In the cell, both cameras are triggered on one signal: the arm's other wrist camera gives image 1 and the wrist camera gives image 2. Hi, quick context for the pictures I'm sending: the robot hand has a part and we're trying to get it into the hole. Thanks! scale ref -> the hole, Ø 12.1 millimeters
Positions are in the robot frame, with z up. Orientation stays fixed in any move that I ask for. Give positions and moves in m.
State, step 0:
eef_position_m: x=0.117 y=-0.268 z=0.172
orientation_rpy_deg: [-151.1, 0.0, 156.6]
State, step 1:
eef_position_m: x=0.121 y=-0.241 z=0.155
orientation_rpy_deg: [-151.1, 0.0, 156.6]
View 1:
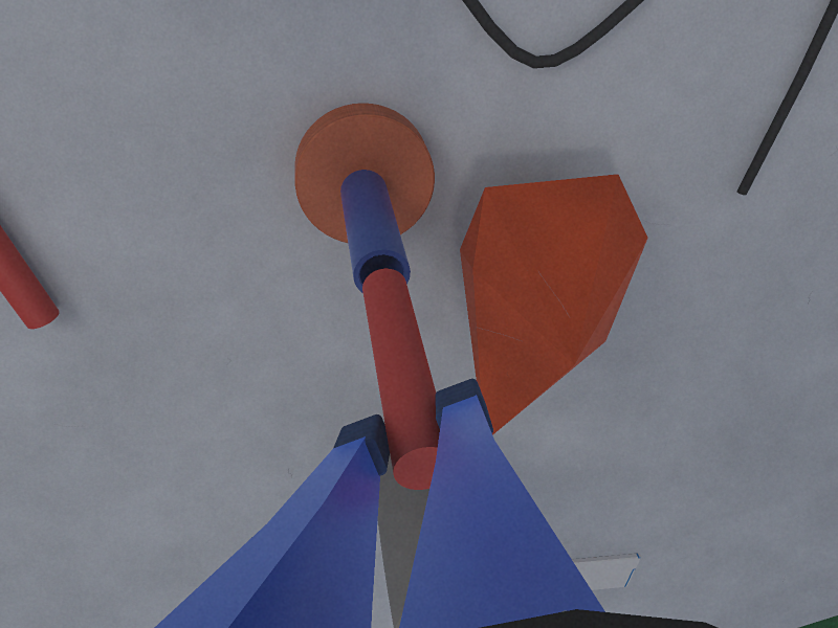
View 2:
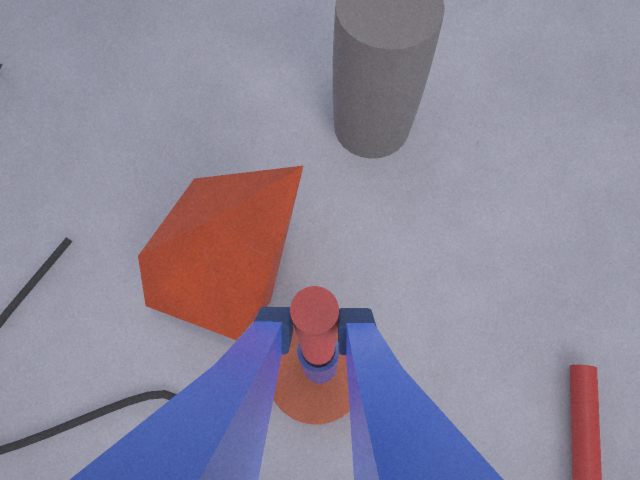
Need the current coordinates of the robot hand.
x=0.121 y=-0.241 z=0.155

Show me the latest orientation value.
[-151.1, 0.0, 156.6]

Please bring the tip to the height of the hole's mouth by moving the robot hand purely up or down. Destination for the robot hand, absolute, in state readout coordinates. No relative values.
x=0.121 y=-0.241 z=0.148

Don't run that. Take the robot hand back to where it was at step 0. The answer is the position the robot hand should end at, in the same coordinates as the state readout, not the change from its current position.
x=0.117 y=-0.268 z=0.172

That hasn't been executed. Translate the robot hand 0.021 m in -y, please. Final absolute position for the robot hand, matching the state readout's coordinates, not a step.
x=0.121 y=-0.262 z=0.155
